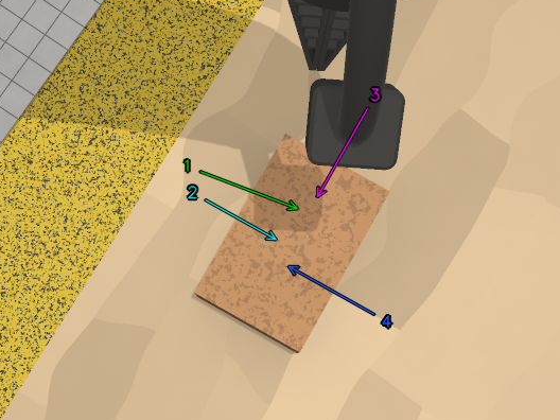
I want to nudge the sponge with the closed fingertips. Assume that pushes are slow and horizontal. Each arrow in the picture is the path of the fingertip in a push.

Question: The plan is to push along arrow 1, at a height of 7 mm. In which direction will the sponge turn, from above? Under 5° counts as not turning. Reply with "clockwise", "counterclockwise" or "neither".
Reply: clockwise
